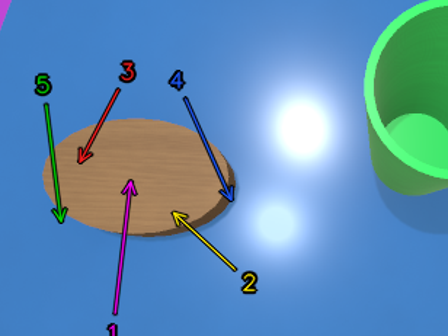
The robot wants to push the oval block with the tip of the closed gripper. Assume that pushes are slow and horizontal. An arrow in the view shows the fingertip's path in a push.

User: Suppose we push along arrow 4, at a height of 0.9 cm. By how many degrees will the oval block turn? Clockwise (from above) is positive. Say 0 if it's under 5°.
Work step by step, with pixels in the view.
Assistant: The push goes from (185, 98) to (231, 199).
In the view, it goes mostly down.
The center of mass is at (142, 179).
The push's line passes right of the center of mass.
Pushing down, right of the center of mass, turns it clockwise.
Answer: 34
